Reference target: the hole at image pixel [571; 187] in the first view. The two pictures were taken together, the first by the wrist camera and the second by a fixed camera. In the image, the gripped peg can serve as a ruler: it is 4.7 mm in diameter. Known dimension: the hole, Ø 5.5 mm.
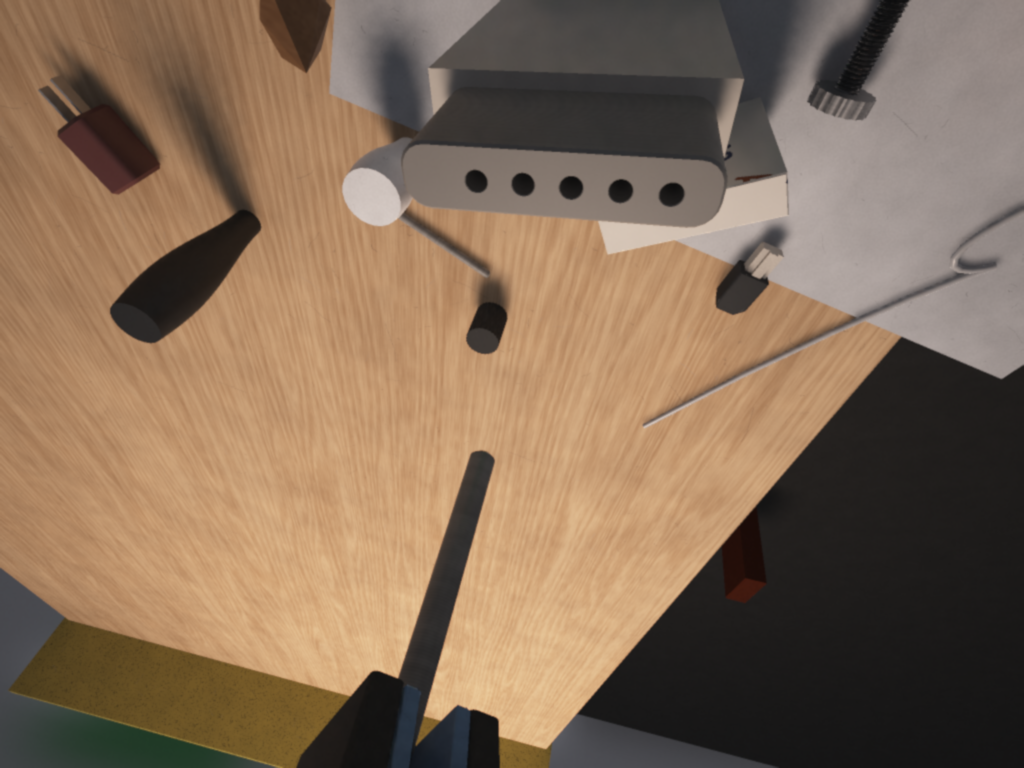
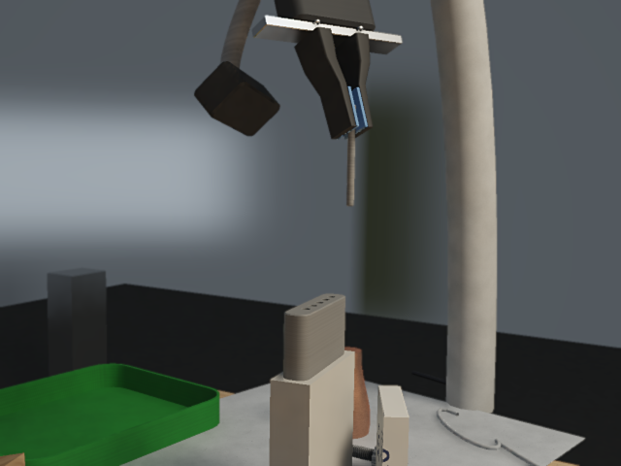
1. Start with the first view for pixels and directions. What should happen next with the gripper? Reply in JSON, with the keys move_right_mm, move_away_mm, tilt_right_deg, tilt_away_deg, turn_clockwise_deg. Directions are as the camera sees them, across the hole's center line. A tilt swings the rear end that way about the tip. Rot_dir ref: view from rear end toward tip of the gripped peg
{"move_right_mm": 1.8, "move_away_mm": -23.0, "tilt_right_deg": 0, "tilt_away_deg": 0, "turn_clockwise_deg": 0}
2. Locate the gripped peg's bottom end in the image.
(483, 455)
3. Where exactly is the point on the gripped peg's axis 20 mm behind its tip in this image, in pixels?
(453, 555)
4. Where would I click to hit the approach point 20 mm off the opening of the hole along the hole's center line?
(559, 230)
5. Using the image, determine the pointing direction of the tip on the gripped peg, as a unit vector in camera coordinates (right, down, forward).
[0.20, -0.69, 0.69]
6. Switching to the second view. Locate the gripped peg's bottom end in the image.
(349, 206)
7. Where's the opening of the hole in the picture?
(319, 302)
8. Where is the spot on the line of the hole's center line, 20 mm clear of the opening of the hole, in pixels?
(319, 271)
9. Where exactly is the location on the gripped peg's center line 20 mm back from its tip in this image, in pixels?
(350, 174)
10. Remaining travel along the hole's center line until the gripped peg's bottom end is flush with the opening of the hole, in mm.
63.8 mm
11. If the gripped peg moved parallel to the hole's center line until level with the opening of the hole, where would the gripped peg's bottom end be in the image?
(347, 307)
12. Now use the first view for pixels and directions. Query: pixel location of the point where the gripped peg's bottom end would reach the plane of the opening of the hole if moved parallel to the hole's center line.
(540, 266)
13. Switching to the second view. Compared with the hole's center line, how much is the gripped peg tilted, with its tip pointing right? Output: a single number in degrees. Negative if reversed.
0.0
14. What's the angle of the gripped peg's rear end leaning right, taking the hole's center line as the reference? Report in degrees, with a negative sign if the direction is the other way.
0.0
